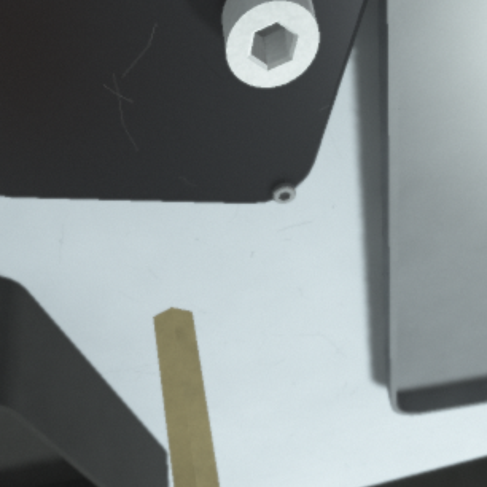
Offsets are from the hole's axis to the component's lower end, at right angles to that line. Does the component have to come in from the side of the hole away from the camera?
Yes
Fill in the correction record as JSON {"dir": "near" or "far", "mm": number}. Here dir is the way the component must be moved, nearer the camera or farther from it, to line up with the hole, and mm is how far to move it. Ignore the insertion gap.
{"dir": "near", "mm": 9.9}
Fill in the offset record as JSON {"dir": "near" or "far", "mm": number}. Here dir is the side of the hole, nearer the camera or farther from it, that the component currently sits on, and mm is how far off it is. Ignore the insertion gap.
{"dir": "far", "mm": 9.9}
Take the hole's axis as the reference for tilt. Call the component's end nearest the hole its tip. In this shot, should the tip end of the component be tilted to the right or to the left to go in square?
It should be tilted to the right.
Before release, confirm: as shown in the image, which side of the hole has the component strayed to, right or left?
Left
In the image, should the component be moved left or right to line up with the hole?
Right
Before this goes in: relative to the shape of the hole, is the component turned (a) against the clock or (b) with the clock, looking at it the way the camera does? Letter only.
a
